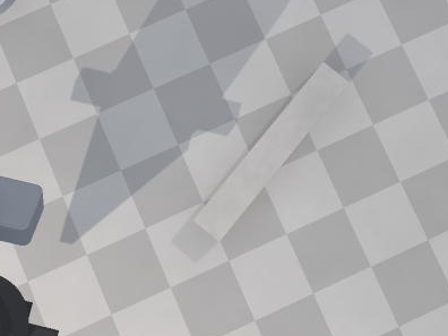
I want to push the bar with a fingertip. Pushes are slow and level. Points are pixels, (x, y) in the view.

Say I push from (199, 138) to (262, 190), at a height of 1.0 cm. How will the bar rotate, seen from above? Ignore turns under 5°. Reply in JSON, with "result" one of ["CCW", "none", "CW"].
{"result": "CCW"}
